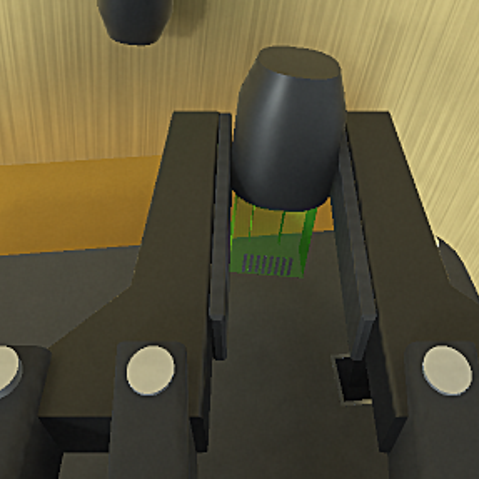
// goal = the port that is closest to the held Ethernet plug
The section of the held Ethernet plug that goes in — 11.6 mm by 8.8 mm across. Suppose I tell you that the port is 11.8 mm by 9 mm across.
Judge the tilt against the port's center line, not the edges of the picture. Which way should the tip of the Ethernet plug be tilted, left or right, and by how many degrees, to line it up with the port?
Right, 5 degrees

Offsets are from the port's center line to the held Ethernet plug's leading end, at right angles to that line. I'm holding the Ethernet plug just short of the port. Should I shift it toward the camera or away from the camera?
I should shift it toward the camera.

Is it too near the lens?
No

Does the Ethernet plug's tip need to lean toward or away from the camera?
It needs to lean away from the camera.

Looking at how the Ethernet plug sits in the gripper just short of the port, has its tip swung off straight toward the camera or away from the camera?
Its tip has swung 13° toward the camera.

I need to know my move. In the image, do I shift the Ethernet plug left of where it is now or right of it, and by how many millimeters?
Right of it, 19.5 mm

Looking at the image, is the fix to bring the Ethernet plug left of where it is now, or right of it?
The fix is to bring it right.

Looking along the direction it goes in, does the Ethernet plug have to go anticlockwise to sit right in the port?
Yes

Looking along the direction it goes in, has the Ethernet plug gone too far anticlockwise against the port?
No
